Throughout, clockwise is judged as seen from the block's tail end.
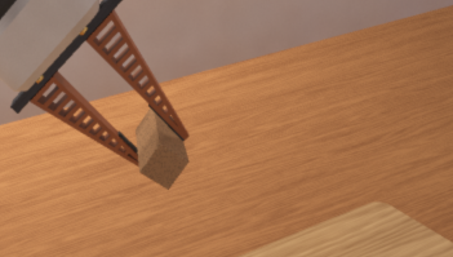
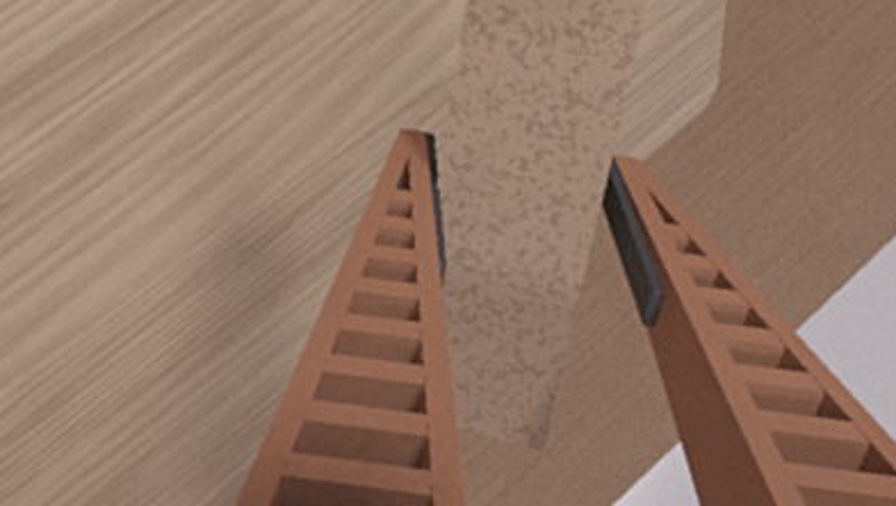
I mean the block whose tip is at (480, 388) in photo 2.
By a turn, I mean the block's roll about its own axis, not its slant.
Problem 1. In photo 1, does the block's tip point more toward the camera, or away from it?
toward
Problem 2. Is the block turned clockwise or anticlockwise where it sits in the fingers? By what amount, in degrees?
clockwise, 13°
